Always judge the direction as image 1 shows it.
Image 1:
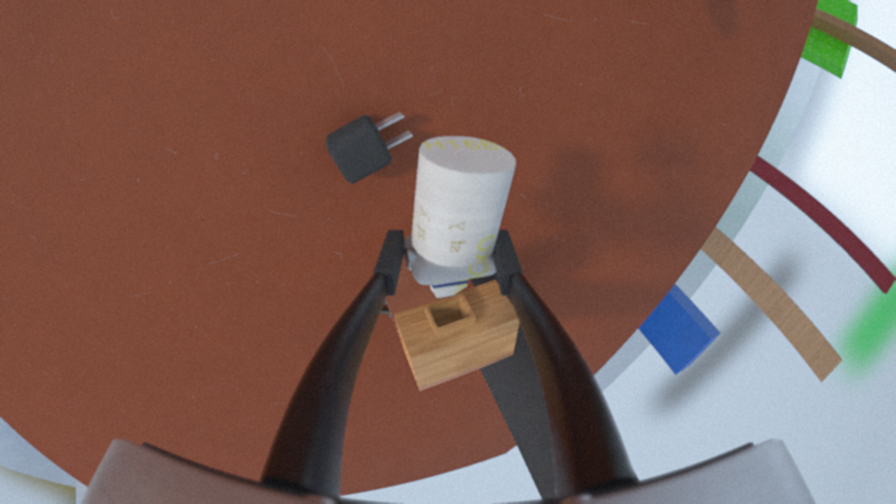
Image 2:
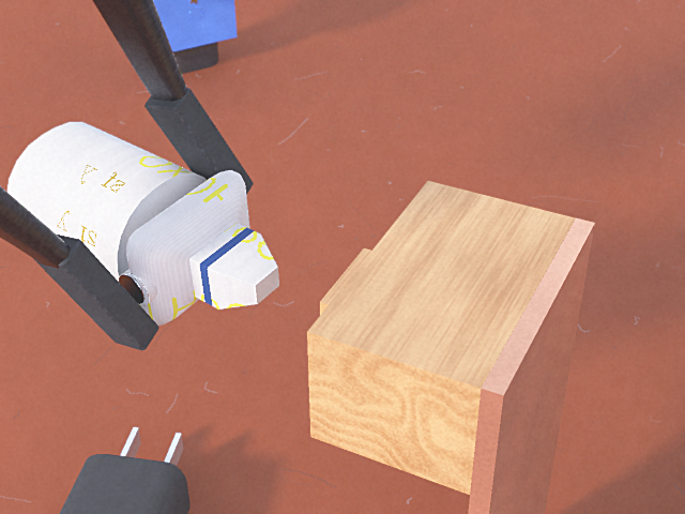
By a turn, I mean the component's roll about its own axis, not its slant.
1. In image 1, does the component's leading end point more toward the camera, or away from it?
Away
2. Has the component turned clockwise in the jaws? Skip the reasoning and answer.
No
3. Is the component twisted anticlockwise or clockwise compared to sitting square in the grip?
Anticlockwise
